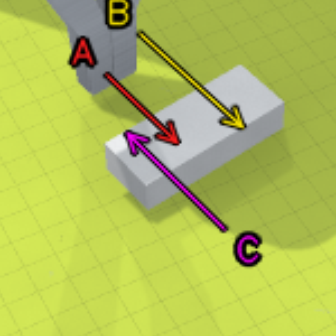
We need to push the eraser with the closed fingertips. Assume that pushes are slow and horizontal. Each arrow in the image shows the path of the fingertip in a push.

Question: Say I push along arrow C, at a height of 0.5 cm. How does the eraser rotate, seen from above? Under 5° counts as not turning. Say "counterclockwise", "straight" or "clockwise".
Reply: clockwise
